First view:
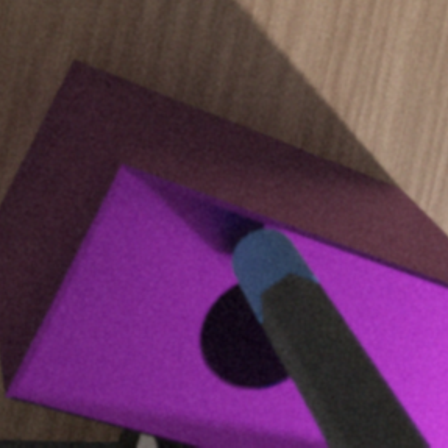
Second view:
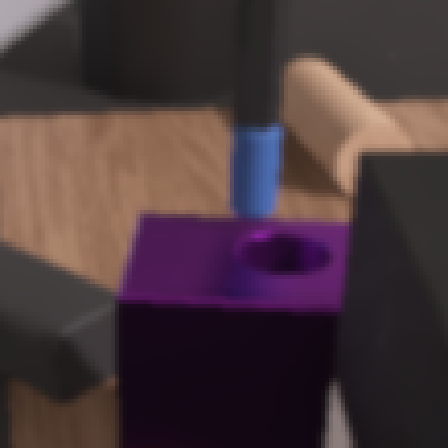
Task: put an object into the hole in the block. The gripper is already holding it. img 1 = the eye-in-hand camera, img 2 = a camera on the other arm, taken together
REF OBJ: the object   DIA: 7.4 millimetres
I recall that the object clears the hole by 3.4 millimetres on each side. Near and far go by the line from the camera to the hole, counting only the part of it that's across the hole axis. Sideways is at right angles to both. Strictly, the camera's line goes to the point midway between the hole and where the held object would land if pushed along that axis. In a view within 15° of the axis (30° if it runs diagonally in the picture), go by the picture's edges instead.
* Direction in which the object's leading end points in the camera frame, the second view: [0.00, 0.87, 0.49]
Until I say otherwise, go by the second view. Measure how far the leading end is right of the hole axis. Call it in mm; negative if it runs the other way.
-5.3
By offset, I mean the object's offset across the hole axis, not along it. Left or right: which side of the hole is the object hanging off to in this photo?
left
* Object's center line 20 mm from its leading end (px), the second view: [258, 90]
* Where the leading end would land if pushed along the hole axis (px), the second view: [251, 225]
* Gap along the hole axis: 2.4 mm
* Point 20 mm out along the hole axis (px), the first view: [302, 404]
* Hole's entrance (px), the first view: [262, 332]
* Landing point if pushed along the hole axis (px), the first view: [258, 249]
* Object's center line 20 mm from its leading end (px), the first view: [302, 322]
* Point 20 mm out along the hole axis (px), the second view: [292, 128]
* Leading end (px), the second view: [252, 212]
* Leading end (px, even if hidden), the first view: [262, 256]
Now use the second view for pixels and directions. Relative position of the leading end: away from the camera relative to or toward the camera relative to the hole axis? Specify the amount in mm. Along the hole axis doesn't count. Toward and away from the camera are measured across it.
9.2 mm away
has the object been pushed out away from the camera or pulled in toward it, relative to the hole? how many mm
pushed out away from the camera, 9.2 mm
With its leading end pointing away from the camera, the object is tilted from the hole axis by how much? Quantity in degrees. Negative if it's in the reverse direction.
0
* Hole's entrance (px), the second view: [283, 253]
